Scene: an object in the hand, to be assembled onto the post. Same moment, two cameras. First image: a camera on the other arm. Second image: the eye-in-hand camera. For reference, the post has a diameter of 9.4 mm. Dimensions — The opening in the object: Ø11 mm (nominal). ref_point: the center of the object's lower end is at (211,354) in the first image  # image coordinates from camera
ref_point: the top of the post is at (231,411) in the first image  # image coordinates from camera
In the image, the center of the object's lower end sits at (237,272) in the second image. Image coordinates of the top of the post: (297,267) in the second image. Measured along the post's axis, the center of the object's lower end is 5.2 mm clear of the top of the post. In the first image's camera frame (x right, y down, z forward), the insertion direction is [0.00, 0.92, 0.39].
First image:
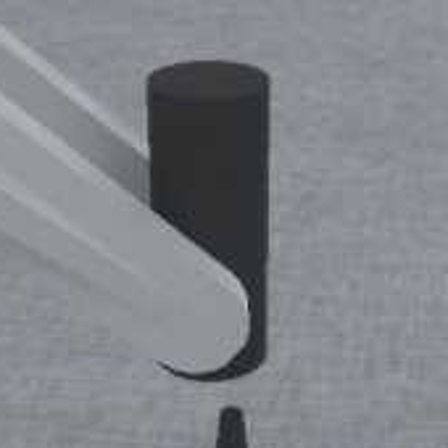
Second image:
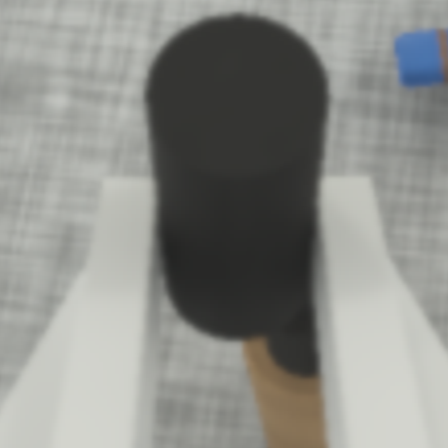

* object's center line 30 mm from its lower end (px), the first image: (208,126)
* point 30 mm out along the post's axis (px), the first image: (230,175)
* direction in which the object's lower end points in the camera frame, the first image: [0.00, 0.88, 0.47]
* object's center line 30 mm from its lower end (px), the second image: (237,127)
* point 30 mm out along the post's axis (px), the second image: (275,126)
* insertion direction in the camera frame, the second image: [0.11, 0.41, 0.90]
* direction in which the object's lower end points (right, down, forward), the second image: [0.02, 0.41, 0.91]
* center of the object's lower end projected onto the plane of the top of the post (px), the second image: (242,293)
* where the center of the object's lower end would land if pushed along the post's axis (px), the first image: (211,392)

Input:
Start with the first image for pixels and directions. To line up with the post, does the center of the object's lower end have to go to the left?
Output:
no

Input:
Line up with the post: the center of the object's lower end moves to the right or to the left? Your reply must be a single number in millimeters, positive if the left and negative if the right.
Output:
-2

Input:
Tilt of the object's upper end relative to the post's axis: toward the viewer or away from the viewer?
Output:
toward

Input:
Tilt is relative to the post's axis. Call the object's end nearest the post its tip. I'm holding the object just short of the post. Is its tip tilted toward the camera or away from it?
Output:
Away from the camera.

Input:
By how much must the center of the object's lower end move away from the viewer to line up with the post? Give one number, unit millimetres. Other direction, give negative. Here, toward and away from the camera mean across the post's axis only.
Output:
-5

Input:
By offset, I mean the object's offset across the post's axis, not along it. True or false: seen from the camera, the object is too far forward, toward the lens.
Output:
False
